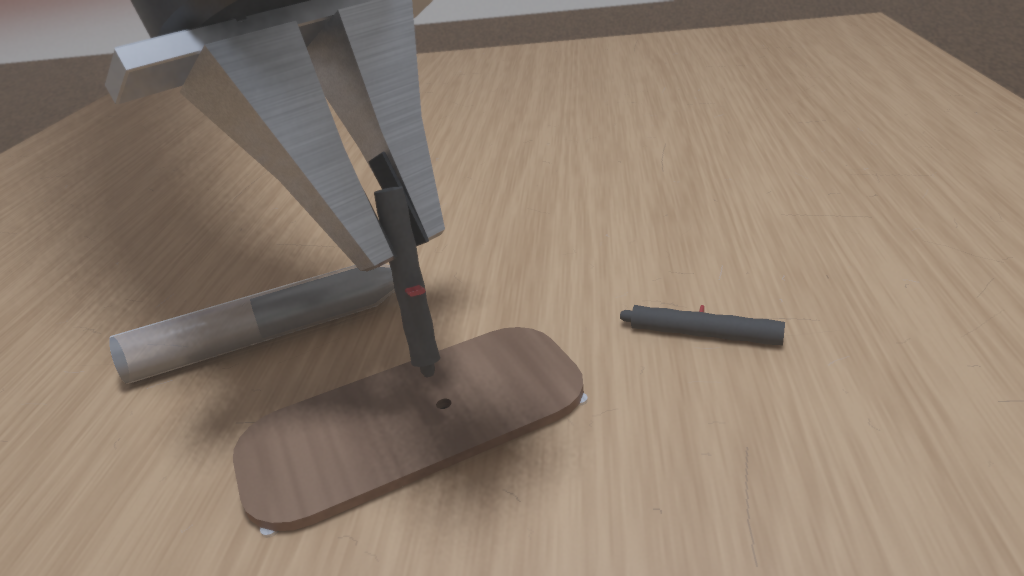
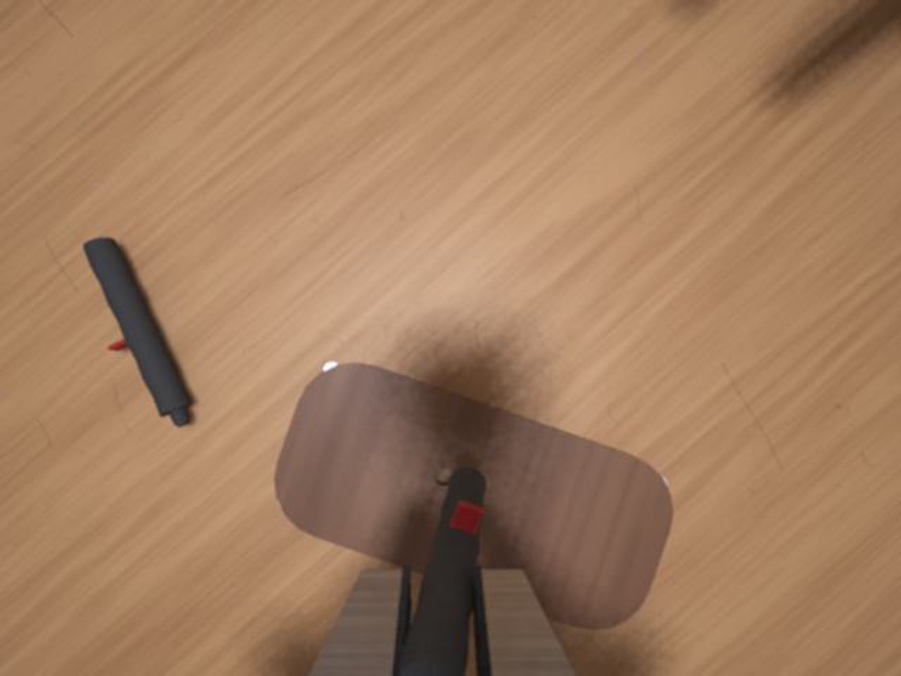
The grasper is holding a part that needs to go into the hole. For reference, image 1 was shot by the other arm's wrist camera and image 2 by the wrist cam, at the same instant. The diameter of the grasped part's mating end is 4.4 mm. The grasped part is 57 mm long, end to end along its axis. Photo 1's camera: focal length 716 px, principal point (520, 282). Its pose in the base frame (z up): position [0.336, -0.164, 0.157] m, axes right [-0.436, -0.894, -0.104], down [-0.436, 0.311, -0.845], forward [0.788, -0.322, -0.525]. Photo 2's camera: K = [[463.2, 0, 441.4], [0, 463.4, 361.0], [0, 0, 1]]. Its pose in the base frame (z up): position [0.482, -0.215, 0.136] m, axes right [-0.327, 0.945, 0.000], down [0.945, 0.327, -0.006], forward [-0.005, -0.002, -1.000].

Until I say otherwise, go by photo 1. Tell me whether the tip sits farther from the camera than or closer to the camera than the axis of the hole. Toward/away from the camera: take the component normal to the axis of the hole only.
closer
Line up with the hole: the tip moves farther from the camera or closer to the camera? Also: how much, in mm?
7.6 mm farther
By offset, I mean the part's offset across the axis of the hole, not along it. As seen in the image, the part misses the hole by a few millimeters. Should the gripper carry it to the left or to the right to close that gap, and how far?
To the right, 2.6 mm
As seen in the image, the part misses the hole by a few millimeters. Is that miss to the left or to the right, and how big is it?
To the left, 2.6 mm
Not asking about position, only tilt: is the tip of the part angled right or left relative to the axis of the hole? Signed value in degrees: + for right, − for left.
0
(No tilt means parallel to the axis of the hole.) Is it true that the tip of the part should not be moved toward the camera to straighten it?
Yes
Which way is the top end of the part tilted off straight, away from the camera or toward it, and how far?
Away from the camera, 16 degrees
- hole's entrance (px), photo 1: (443, 403)
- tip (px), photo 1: (429, 375)
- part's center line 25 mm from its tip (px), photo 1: (411, 296)
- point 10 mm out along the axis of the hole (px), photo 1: (438, 379)
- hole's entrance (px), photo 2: (443, 476)
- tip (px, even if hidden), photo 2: (469, 474)
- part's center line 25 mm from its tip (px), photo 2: (457, 536)
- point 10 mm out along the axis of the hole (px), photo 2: (443, 486)
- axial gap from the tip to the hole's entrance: 18.5 mm
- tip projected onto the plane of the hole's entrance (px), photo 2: (465, 458)
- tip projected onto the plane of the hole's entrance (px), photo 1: (439, 421)
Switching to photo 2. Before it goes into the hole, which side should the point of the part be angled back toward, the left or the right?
It should be angled back toward the left.
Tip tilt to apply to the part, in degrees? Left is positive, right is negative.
+8°
